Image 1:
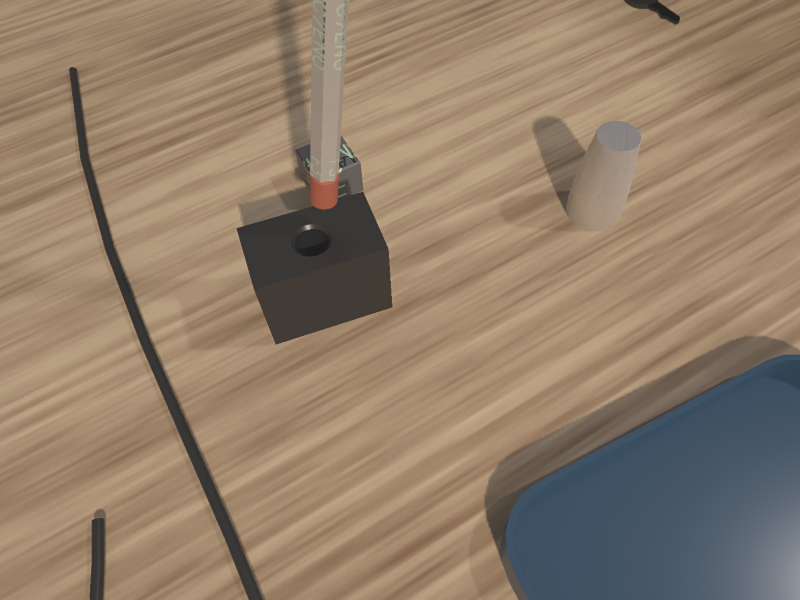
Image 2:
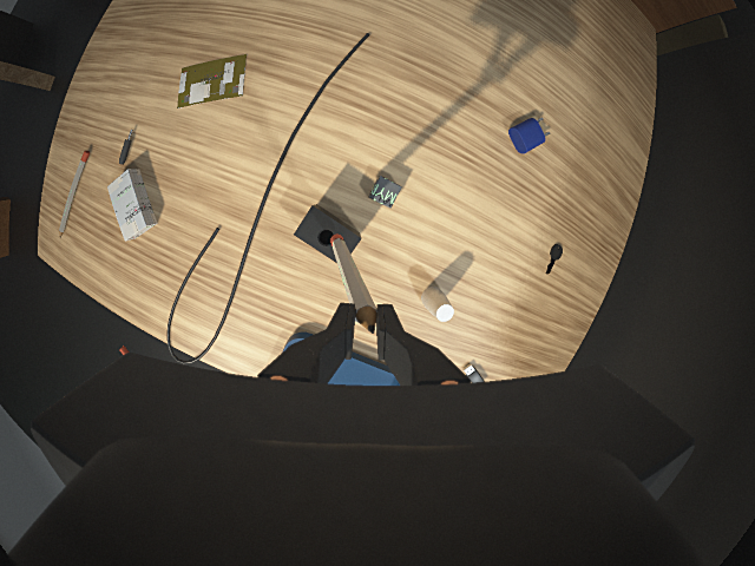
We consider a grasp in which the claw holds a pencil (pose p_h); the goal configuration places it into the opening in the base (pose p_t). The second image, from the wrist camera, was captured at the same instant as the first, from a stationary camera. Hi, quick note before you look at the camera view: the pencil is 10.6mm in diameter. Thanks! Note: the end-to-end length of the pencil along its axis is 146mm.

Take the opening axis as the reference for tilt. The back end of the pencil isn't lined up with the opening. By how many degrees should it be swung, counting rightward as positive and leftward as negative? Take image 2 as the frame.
-7°
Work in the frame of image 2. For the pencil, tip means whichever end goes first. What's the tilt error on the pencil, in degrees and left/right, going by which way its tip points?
7° left
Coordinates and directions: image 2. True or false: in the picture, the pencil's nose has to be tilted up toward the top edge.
False
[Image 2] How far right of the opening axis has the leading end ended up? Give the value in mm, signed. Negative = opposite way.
9.8
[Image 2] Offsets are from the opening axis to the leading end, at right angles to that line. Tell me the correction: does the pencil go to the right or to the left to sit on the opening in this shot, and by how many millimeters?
To the left, 9.8 millimeters
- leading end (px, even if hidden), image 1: (323, 200)
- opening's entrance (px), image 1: (311, 240)
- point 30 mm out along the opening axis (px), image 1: (299, 187)
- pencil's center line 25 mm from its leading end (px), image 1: (325, 150)
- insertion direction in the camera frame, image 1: [0.03, 0.53, 0.84]
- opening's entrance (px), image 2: (326, 237)
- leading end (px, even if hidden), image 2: (336, 240)
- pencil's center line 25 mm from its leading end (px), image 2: (339, 247)
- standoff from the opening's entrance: 14.1 mm
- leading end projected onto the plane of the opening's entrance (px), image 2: (337, 237)
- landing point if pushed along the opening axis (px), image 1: (327, 224)
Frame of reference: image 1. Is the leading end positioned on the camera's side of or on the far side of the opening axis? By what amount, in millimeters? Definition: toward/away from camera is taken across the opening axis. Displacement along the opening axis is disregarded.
6.2 mm to the far side
